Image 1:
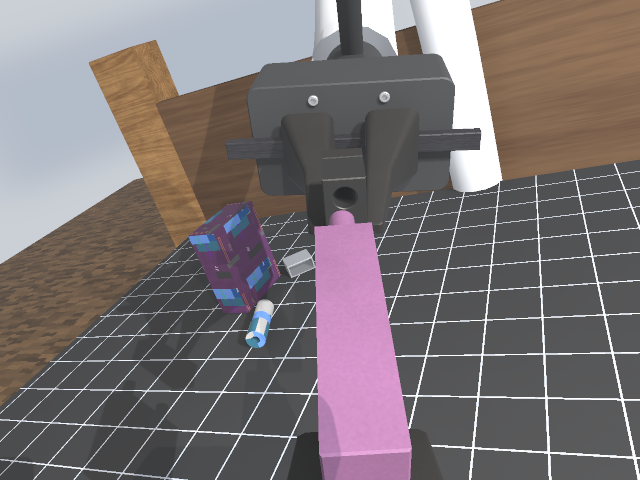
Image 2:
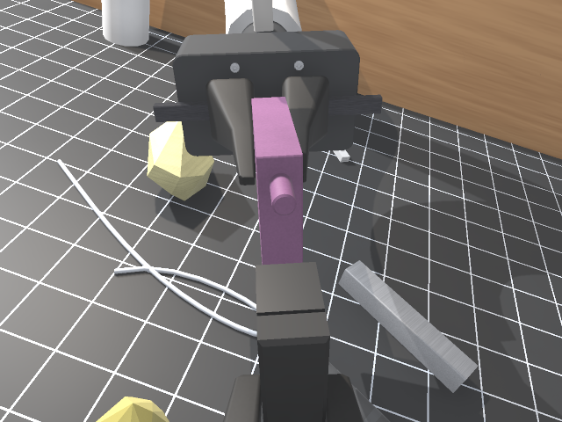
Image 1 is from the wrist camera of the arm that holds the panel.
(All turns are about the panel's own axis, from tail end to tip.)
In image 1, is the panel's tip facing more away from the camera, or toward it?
away
